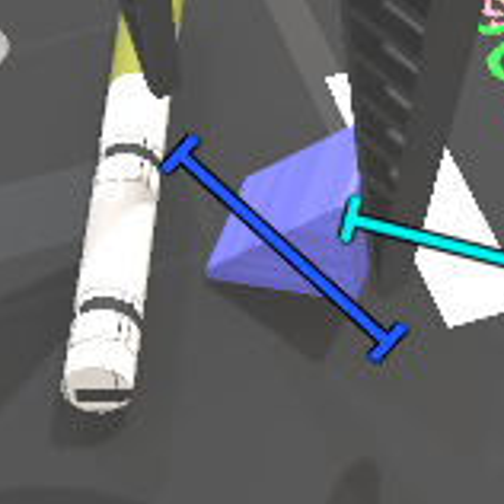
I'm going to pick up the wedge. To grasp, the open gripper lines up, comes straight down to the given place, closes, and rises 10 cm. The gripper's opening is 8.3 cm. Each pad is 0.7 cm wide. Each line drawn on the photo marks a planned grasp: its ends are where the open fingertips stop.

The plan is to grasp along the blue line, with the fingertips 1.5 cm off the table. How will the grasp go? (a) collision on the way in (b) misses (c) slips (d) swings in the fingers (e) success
c
